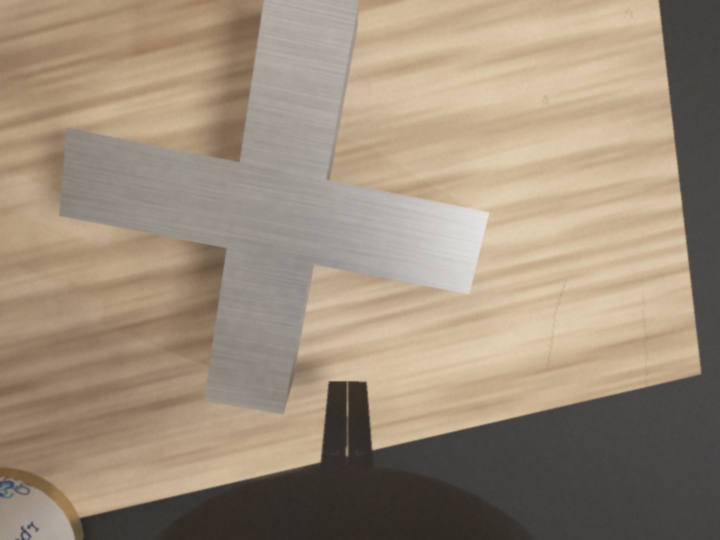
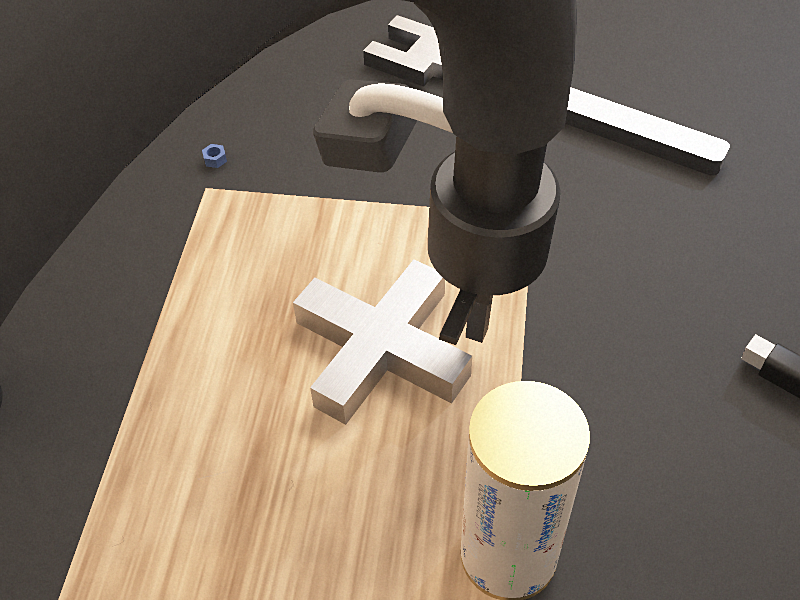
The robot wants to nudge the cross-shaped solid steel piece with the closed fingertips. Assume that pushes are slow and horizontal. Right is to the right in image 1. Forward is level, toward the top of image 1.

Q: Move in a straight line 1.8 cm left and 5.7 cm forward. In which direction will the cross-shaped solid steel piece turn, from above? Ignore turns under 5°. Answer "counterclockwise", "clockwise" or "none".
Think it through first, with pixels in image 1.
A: The push goes from [347, 395] to [285, 210].
In image 1, it goes mostly up.
The center of mass is at [281, 212].
The push's line passes through the center of mass.
Pushing up, through the center of mass, slides it with almost no turn.
Answer: none
